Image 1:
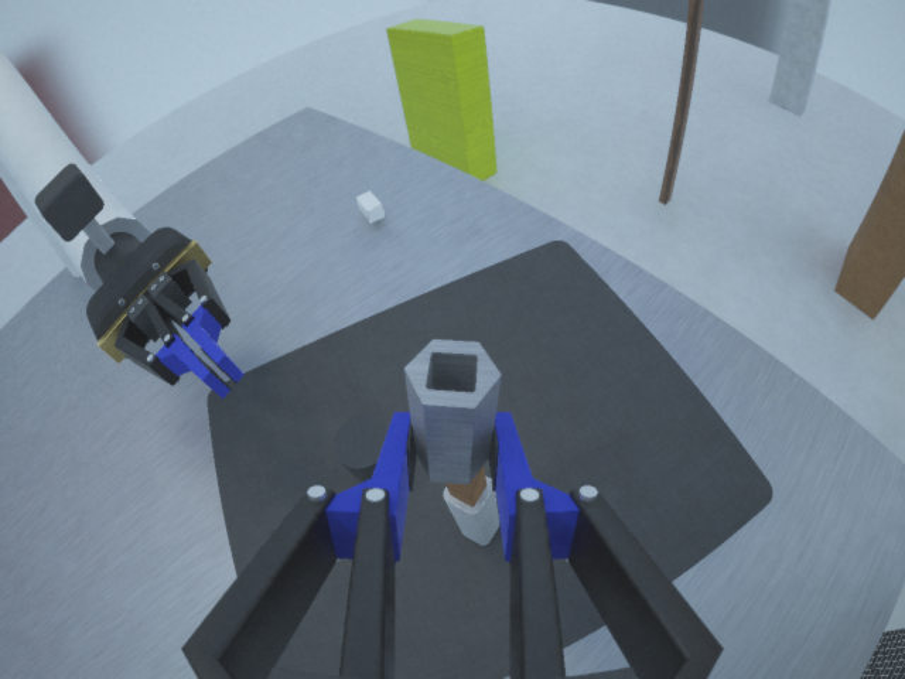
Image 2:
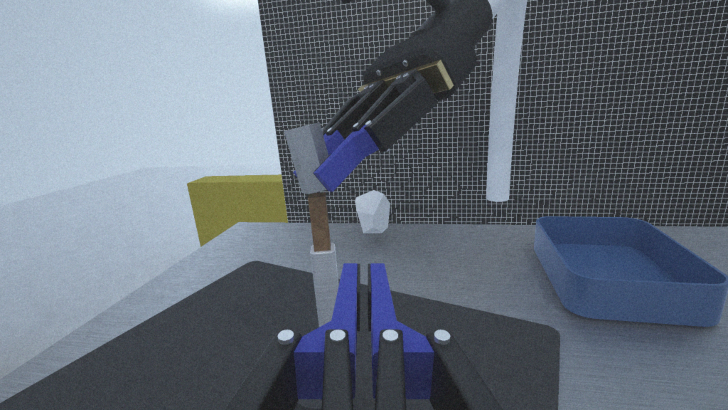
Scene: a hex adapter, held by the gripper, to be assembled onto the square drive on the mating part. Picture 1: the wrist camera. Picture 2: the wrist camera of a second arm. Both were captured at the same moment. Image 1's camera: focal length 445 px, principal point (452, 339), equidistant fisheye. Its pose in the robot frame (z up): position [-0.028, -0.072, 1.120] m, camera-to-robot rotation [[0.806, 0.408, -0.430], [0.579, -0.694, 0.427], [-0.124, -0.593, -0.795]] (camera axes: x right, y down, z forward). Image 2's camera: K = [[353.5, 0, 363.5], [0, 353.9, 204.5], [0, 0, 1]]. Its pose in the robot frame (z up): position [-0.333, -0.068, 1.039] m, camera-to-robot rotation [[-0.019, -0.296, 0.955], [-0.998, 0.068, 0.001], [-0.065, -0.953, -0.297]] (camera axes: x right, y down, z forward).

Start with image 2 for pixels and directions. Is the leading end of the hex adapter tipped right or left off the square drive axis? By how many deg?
9.1 deg right
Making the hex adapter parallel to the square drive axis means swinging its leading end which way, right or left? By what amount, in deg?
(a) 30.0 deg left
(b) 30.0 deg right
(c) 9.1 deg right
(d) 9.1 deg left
d
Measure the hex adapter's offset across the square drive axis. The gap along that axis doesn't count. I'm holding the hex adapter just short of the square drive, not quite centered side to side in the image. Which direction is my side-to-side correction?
Leftward.
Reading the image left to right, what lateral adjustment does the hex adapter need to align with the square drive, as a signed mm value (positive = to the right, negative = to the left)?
-2.1 mm
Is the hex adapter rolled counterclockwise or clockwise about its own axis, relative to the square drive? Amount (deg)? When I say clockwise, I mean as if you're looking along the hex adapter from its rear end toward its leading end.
27.9 deg counterclockwise
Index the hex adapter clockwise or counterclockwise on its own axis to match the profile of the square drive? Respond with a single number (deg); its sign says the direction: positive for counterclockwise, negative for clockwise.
-27.9
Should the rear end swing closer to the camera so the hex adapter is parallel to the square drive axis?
Yes
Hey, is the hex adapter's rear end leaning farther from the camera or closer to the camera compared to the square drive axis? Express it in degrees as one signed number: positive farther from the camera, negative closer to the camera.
3.2
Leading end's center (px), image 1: (452, 454)
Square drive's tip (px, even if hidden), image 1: (457, 454)
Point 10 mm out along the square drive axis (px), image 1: (454, 444)
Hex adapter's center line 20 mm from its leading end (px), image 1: (452, 424)
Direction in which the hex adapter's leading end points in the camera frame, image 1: [0.00, 0.69, 0.73]
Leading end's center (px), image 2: (319, 188)
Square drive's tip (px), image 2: (316, 195)
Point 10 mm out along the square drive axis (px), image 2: (315, 182)
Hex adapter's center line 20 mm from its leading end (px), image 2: (311, 162)
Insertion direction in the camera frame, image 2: [0.07, 0.95, 0.30]
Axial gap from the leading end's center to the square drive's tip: 4.7 mm
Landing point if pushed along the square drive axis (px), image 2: (319, 194)
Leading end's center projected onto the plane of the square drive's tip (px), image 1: (454, 459)
